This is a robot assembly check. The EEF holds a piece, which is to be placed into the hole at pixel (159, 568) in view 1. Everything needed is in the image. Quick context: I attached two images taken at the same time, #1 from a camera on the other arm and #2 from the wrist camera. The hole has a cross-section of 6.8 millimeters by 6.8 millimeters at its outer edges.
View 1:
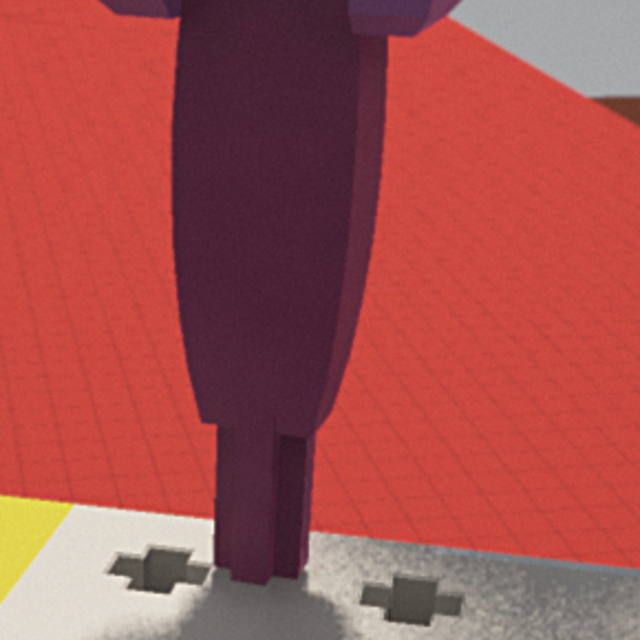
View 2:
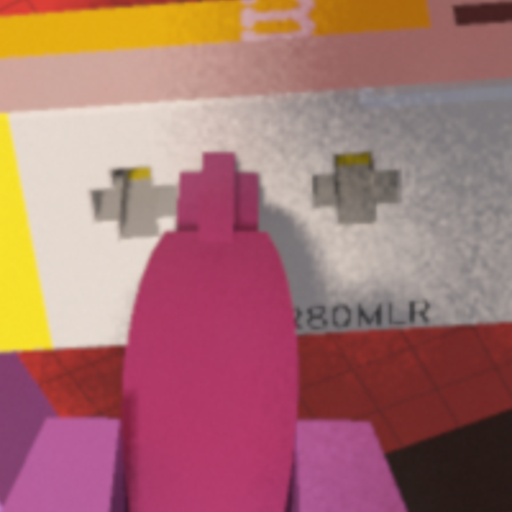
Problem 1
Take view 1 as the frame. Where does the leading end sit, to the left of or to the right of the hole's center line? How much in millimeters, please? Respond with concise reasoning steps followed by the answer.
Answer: Leading end at [260, 566], hole at [159, 568]
Gap along the axis ≈ 0.3 mm
Pushed straight in, it lands at [260, 569]
Its miss has a component of 100.9 px to the right
Scale that way ≈ 14.27 px/mm
Offset = 100.9 / 14.27 = 7.1 mm
So: Right, 7.1 mm

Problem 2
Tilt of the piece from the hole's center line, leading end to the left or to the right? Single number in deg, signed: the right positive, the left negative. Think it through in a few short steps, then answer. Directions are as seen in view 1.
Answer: Leading end at [260, 566]
30 mm back along its center line: [281, 117]
If it were straight, that would be at [277, 120]
The difference has a component of 4.8 px to the right
At about 16.54 px/mm, that's 4.8 / 16.54 = 0.3 mm
Its back end leans asin(0.3 / 30) = 1° that way, so its leading end points to the left
So: -1

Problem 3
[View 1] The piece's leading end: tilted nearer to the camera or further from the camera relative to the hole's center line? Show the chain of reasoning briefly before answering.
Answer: If it were straight, the piece would be seen about 63° from end-on
It's seen about 65° from end-on
Its back end leans 65 - 63 = 2° further from the camera, so its leading end points nearer to the camera
So: Nearer

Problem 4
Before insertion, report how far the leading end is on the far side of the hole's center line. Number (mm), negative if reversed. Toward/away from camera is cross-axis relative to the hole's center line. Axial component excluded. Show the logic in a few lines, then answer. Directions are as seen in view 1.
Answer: View 1: leading end at [260, 566], hole at [159, 568]
View 2: leading end at [218, 184], hole at [135, 205]
Let g be the gap along the axis, d the offset away from view 1's camera, and s the offset to the right in view 1
s ≈ 7.1 mm
In view 1 it looks 0.2 mm out along the axis: 0.89 g + 0.45 d - 0.02 s = 0.2
In view 2 it looks -2.3 mm out along the axis: 0.57 g - 0.75 d - 0.33 s = -2.3
Solving: g = 0.3 mm, d = 0.2 mm
So: +0.2

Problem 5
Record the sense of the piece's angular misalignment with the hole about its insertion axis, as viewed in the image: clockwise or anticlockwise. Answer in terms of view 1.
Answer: clockwise
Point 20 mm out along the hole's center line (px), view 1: [159, 286]
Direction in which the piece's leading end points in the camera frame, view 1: [-0.04, 0.89, 0.46]
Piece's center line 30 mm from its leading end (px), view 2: [210, 429]
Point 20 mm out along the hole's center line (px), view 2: [120, 366]
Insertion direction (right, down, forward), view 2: [0.02, -0.63, 0.78]
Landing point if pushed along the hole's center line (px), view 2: [218, 182]

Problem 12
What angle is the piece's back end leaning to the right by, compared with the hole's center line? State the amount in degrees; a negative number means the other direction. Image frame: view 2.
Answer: 0
